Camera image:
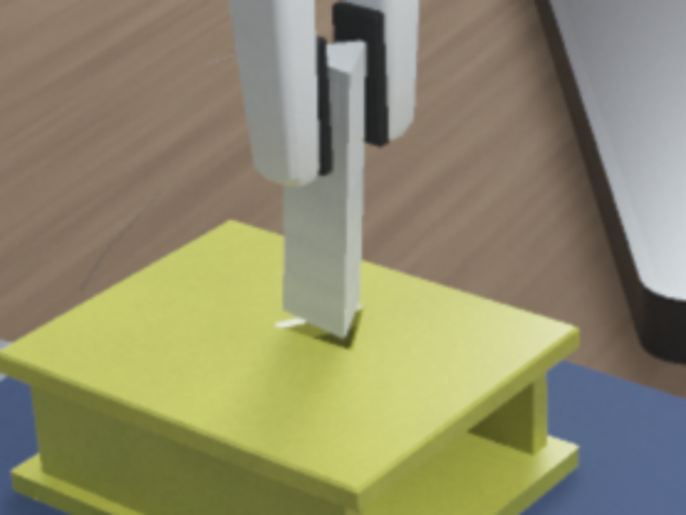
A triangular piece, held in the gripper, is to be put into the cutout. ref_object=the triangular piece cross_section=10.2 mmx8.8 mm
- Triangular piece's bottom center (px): (328, 316)
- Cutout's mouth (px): (330, 325)
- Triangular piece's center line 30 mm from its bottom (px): (333, 93)
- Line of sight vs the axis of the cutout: 62°
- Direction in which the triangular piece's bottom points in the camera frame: [-0.03, 0.87, 0.50]
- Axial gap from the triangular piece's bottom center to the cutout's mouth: 1.3 mm
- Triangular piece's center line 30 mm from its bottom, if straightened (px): (316, 91)
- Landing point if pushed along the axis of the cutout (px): (329, 325)
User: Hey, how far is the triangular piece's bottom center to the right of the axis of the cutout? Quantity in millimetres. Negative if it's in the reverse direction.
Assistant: -0.1
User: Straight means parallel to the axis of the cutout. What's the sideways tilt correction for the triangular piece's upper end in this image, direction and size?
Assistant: Left, 4°
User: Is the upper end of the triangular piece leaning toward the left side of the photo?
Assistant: No
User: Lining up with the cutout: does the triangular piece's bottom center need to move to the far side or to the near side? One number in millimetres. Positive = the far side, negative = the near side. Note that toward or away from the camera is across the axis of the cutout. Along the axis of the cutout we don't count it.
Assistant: -0.1
